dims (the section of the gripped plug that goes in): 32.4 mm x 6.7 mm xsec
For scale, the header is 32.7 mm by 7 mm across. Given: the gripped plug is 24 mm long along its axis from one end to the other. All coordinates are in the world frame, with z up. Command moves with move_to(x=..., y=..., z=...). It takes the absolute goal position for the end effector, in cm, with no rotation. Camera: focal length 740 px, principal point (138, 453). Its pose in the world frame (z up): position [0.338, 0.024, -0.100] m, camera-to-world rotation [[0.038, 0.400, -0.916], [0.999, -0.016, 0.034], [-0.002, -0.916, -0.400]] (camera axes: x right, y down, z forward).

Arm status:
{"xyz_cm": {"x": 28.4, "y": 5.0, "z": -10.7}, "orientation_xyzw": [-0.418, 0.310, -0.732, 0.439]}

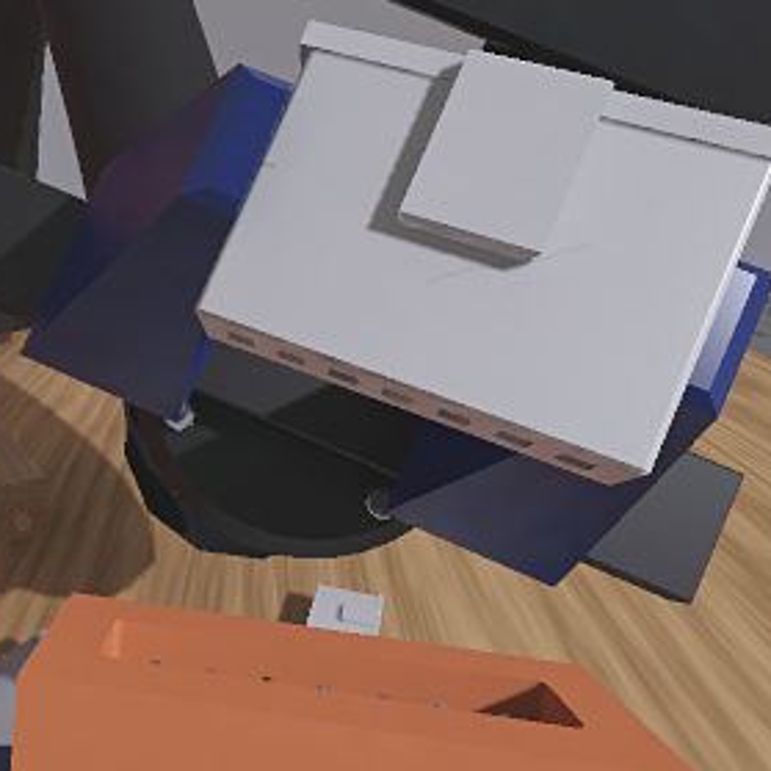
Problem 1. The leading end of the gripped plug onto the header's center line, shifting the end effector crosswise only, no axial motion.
move_to(x=28.8, y=4.6, z=-10.6)
